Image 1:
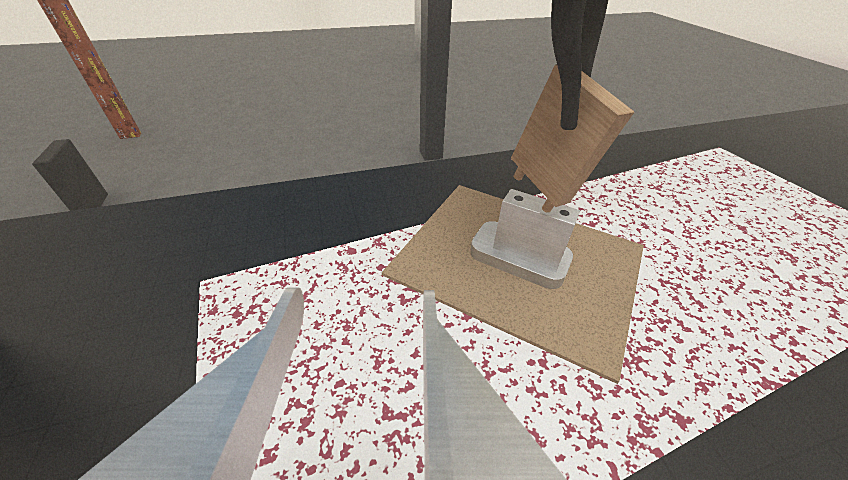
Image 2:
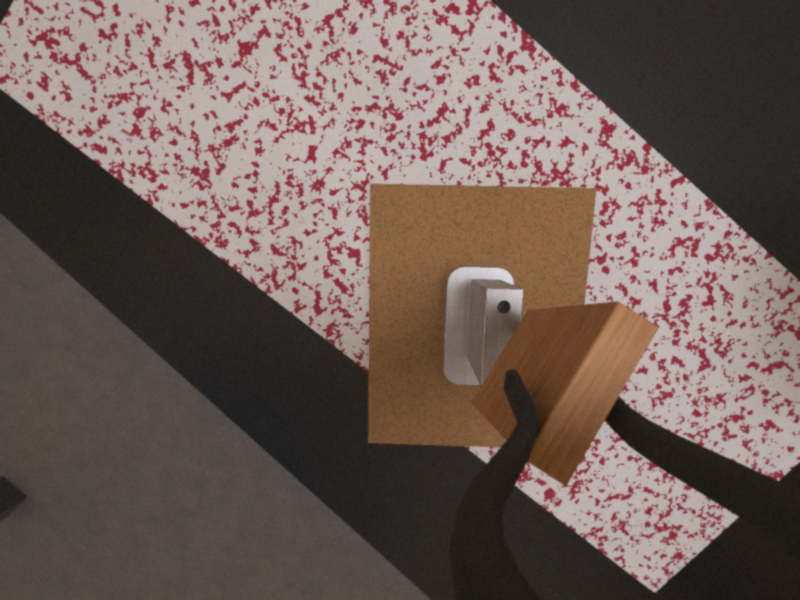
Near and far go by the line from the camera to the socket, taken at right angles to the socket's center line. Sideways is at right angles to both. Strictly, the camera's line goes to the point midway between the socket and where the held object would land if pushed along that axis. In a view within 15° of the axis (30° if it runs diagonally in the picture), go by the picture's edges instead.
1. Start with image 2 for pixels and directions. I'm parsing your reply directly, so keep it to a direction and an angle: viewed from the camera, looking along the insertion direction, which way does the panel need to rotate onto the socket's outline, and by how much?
counterclockwise 31.3°
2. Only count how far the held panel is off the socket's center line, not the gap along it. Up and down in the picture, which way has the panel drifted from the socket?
Down
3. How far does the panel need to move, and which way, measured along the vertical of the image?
8.7 mm toward the top
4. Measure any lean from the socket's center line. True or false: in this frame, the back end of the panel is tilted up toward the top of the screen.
True
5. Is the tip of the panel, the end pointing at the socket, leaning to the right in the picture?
No
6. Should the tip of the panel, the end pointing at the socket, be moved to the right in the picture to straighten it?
Yes
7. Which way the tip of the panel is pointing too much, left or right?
It points too much to the left.
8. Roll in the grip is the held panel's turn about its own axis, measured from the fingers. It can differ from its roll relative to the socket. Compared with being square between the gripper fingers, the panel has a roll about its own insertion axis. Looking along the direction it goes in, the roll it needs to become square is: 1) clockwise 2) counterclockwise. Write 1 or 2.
2
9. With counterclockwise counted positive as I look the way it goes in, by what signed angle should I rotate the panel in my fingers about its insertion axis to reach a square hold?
31.2°
